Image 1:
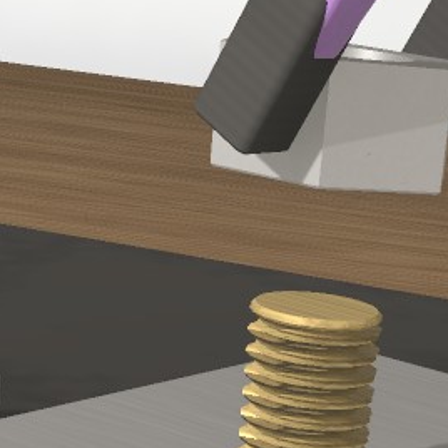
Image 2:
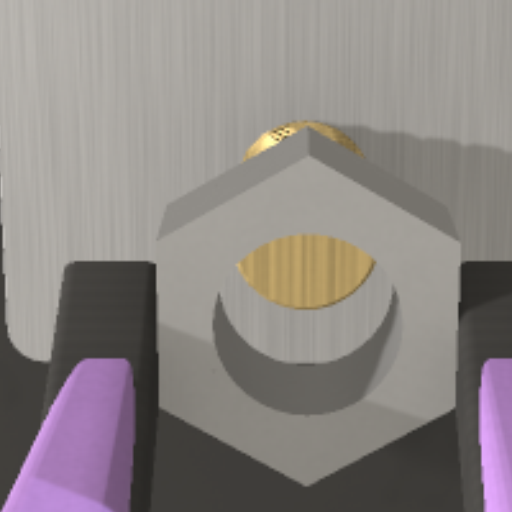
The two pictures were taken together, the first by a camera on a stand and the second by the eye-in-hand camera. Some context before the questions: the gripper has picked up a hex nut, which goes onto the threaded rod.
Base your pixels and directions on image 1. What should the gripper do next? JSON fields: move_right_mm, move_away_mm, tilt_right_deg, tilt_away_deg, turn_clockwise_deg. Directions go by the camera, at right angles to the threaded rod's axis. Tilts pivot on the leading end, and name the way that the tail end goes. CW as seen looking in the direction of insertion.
{"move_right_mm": 0.0, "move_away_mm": 0.0, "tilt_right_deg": 0, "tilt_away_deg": 0, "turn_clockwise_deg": 0}
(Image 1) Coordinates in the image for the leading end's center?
(331, 172)
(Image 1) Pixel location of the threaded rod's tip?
(317, 305)
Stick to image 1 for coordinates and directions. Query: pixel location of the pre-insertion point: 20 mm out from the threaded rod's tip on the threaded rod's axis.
(334, 134)
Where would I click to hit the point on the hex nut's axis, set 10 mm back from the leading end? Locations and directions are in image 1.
(340, 83)
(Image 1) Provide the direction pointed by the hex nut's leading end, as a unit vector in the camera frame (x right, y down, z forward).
[-0.12, 0.95, 0.29]
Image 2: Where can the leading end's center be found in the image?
(306, 282)
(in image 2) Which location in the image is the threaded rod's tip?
(305, 239)
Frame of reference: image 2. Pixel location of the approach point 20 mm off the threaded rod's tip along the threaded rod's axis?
(306, 295)
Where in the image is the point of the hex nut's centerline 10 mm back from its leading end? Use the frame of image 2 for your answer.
(307, 313)
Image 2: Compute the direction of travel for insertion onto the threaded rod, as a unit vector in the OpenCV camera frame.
[0.00, -0.31, 0.95]
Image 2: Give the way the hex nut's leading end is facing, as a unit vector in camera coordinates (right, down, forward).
[-0.01, -0.31, 0.95]
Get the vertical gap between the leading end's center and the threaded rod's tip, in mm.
15.7 mm
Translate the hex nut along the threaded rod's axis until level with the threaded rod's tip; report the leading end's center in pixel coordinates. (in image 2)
(305, 239)
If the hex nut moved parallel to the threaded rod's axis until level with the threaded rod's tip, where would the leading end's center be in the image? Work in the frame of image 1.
(317, 305)
